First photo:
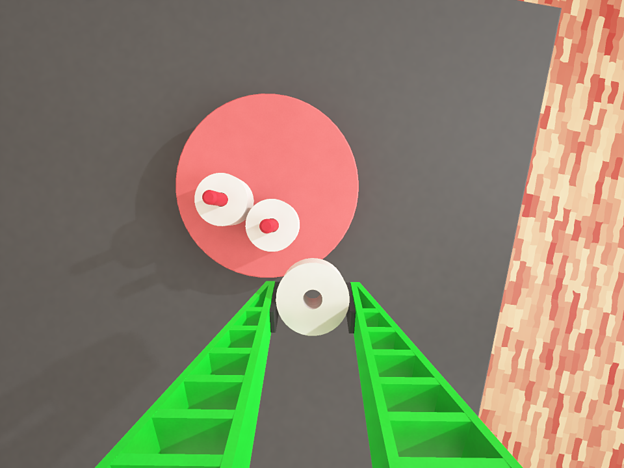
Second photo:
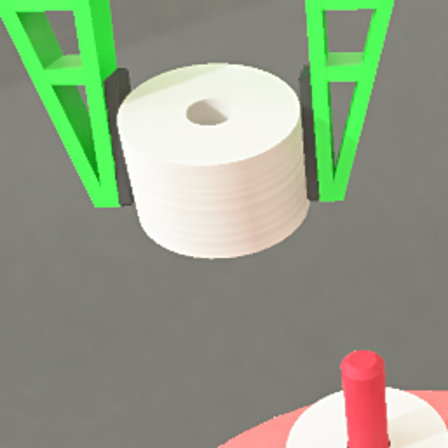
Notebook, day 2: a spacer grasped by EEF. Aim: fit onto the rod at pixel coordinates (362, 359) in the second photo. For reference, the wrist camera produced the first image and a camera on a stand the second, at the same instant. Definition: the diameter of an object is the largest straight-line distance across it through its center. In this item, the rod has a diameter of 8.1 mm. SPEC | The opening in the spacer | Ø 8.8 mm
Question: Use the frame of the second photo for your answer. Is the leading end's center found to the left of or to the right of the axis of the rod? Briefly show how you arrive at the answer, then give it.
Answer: Leading end at (225, 205), rod at (362, 359)
Gap along the axis ≈ 13.1 mm
Pushed straight on, it lands at (233, 256)
Its miss has a component of 115.1 px left
Scale that way ≈ 5.21 px/mm
Offset = 115.1 / 5.21 = 22.1 mm
Answer: left
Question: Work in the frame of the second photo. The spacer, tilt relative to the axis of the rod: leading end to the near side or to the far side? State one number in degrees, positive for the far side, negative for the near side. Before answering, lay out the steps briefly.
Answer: Leading end at (225, 205)
20 mm back along its center line: (211, 120)
If it were straight, that would be at (211, 118)
The difference has a component of 1.3 px to the near side
At about 3.01 px/mm, that's 1.3 / 3.01 = 0.4 mm
Its tail end leans asin(0.4 / 20) = 1° that way, so its leading end points to the far side
Answer: +1
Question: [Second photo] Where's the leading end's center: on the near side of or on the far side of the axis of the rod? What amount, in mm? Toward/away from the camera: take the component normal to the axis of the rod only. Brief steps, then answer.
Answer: Leading end at (225, 205), rod at (362, 359)
Gap along the axis ≈ 13.1 mm
Pushed straight on, it lands at (233, 256)
Its miss has a component of 116.4 px to the far side
Scale that way ≈ 3.39 px/mm
Offset = 116.4 / 3.39 = 34.3 mm
Answer: 34.3 mm to the far side
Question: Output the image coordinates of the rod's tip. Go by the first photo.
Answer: (266, 226)
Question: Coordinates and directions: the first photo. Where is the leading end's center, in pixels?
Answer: (312, 289)
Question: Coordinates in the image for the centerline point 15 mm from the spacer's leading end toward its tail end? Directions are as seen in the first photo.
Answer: (312, 296)
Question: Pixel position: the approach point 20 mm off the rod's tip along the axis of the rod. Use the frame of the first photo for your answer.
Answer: (260, 227)
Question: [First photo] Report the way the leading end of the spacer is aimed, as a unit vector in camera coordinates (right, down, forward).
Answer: [0.00, -0.03, 1.00]
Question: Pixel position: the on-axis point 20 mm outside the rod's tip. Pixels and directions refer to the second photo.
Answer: (356, 279)
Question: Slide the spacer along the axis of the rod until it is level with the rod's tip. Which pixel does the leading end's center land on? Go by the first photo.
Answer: (312, 284)
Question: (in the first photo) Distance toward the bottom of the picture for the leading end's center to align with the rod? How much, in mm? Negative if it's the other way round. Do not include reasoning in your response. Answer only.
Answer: -32.1
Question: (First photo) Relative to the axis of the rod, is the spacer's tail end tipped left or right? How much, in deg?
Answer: 0°
